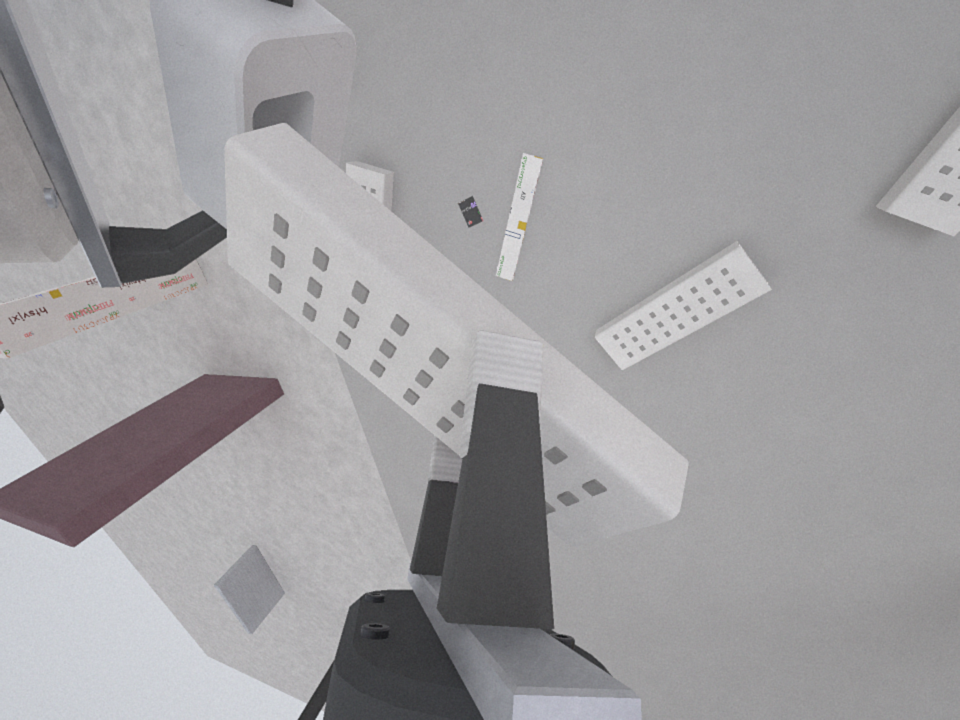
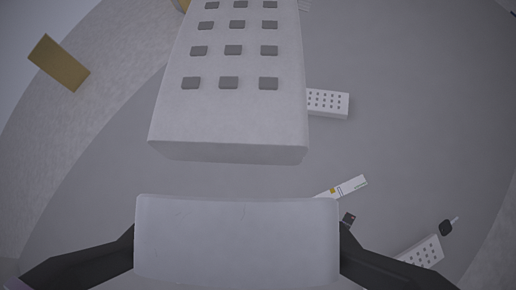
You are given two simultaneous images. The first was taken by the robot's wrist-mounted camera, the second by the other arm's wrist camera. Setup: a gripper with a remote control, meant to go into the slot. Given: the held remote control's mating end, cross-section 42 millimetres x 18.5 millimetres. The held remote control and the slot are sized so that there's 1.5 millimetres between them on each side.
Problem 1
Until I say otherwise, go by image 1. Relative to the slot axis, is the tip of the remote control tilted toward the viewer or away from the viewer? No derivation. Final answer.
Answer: toward
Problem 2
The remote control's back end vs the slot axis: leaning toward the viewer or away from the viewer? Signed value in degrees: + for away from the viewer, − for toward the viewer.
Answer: 2
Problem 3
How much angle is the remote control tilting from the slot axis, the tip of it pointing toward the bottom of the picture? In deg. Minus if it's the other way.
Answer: -1
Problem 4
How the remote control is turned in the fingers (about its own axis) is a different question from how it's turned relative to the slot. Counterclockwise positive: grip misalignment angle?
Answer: -17°
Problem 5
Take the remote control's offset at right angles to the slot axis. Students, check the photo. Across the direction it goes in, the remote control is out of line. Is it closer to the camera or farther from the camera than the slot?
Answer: Closer
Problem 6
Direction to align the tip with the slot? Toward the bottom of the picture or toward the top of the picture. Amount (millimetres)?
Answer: up, 11.9 mm
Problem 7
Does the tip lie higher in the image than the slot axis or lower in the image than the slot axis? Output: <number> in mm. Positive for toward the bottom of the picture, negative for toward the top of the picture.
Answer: 11.9
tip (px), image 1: [256, 200]
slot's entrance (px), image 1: [283, 168]
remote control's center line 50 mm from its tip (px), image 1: [400, 321]
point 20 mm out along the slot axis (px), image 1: [333, 208]
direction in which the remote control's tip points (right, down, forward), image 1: [-0.77, -0.64, -0.02]
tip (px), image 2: [227, 154]
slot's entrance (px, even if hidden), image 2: [246, 202]
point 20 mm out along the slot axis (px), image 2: [247, 147]
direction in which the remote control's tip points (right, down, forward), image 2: [-0.04, 0.94, -0.34]
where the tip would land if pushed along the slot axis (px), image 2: [225, 195]
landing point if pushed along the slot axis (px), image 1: [224, 175]
